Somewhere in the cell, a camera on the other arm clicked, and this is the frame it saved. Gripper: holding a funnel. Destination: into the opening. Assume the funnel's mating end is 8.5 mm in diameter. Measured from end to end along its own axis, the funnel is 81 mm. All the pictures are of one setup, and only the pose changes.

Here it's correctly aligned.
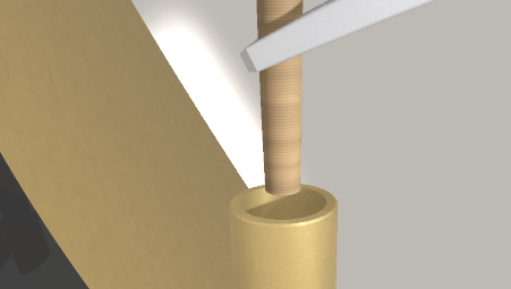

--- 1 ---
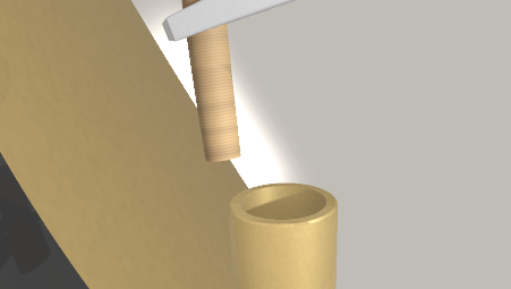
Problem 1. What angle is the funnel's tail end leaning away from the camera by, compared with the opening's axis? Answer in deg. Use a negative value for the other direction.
8
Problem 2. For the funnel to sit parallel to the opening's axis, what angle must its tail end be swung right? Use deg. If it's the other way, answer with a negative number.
6
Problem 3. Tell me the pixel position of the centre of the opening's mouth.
(283, 201)
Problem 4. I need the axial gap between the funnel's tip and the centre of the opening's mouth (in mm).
8.9 mm

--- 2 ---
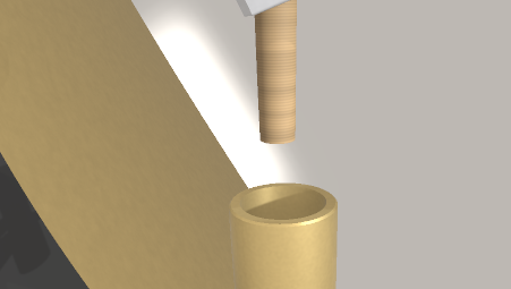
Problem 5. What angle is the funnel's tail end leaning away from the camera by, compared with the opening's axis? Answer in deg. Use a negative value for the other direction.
0
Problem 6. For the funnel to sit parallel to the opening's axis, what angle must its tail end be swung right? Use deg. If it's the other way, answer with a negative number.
0
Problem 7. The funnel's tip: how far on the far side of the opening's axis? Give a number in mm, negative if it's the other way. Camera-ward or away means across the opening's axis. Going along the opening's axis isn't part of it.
3.4
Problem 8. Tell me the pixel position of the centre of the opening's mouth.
(283, 201)
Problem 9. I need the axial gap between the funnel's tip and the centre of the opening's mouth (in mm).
11.6 mm

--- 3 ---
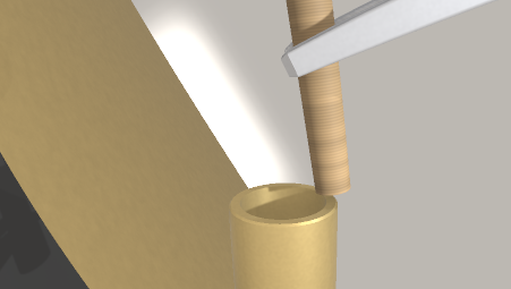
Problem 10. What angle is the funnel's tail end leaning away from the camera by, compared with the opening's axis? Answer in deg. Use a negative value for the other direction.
2
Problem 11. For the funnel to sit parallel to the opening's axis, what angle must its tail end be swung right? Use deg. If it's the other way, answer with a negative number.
7
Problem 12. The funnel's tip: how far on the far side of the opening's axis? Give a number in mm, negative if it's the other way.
0.2
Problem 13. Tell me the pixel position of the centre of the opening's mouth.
(283, 201)
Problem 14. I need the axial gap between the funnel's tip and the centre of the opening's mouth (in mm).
2.4 mm

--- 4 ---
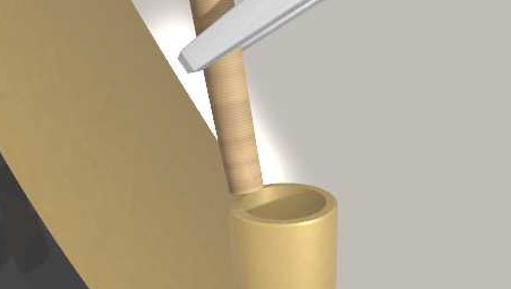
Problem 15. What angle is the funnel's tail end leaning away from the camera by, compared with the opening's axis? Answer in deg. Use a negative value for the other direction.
7
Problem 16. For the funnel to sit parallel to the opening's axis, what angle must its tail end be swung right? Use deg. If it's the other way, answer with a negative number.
9
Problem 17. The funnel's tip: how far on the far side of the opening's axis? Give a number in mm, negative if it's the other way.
1.2
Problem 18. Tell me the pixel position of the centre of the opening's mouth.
(283, 201)
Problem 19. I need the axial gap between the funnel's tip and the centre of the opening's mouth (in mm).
2.4 mm

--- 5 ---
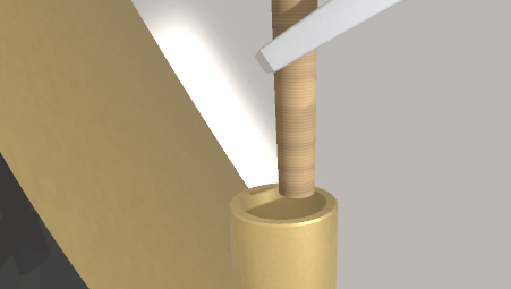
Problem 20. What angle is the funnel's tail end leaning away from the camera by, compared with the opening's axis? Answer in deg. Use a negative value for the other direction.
0
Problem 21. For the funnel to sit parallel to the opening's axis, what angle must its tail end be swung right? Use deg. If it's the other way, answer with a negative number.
0
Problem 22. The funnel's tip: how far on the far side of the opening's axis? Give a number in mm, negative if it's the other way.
0.0
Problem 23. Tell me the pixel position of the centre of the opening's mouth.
(283, 201)
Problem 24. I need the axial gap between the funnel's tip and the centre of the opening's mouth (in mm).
2.0 mm
